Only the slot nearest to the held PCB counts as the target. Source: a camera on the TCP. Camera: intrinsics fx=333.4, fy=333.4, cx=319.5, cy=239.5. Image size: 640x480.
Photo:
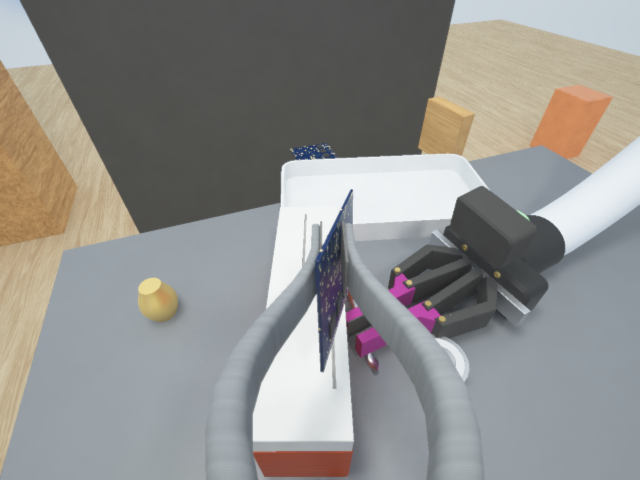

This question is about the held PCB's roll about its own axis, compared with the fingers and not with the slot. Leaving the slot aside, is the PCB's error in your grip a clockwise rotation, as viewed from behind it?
Yes

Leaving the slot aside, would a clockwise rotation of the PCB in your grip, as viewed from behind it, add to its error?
Yes

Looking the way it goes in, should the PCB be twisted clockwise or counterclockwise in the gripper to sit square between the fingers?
It should be twisted counterclockwise in the gripper.

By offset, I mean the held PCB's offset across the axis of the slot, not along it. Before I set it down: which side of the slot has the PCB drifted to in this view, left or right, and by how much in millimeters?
Right, 3 millimeters

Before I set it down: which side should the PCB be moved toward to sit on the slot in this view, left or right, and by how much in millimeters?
Left, 3 millimeters

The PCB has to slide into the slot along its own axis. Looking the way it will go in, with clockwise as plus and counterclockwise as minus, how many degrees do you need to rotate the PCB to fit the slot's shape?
-14.9°

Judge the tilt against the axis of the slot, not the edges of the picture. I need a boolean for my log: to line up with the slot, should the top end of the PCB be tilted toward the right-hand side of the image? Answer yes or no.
yes

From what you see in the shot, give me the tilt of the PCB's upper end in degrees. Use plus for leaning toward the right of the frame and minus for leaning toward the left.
-2.2°

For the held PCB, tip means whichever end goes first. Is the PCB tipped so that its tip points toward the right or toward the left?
Its tip points toward the right.

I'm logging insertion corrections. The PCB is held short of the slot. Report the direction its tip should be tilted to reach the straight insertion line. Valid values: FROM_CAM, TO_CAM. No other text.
FROM_CAM

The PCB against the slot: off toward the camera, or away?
toward the camera

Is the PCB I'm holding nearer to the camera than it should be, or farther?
It's nearer than it should be.
